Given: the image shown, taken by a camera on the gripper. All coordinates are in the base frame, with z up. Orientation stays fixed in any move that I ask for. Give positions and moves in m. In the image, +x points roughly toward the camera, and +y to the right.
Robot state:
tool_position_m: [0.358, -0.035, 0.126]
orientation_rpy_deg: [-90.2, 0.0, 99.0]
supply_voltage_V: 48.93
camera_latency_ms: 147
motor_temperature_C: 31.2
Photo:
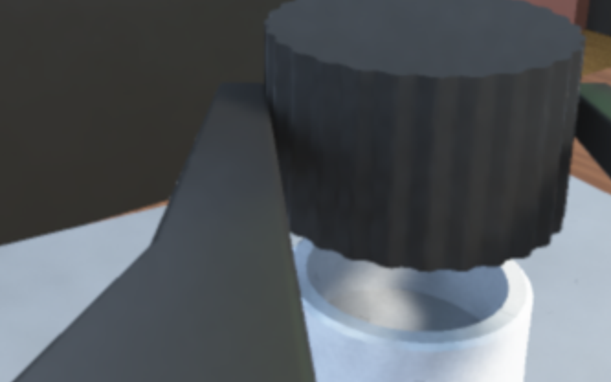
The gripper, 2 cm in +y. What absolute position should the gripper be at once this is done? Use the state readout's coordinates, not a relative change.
[0.358, -0.015, 0.126]
